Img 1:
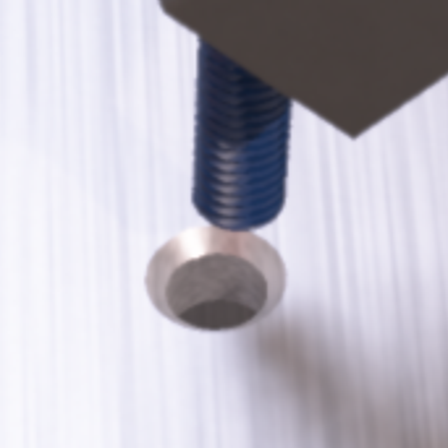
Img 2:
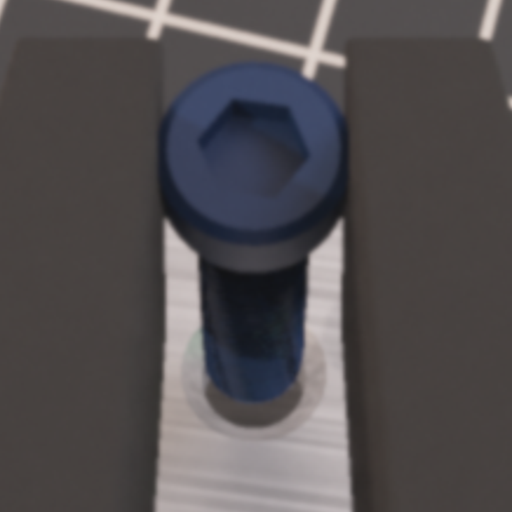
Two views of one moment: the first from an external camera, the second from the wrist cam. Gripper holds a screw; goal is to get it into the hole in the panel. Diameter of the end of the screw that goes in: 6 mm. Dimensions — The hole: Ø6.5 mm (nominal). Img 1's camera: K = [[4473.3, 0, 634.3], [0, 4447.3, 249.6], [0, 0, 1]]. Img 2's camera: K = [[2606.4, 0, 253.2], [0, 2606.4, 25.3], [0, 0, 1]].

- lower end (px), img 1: [238, 199]
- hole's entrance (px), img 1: [216, 278]
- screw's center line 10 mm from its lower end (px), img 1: [244, 88]
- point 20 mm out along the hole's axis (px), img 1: [206, 60]
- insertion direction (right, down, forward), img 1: [-0.04, 0.66, 0.75]
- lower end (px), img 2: [253, 357]
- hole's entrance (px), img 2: [253, 372]
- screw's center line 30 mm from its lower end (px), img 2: [253, 179]
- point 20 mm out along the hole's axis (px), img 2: [253, 248]
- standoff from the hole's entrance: 0.71 cm
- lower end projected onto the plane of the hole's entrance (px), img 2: [253, 397]
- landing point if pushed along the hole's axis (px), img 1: [241, 274]

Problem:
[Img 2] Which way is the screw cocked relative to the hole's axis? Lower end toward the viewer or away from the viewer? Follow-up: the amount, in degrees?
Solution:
away, 3°

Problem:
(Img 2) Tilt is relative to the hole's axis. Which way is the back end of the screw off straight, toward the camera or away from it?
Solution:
Toward the camera, by 3°.

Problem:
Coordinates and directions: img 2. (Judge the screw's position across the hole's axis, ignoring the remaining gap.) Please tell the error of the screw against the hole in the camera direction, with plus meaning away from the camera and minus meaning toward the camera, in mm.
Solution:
-1.6 mm

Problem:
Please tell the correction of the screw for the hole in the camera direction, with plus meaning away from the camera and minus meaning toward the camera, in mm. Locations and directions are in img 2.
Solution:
+1.6 mm

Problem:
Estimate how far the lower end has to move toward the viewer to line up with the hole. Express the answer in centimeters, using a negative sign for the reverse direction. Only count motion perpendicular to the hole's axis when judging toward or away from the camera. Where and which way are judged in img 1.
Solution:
0.02
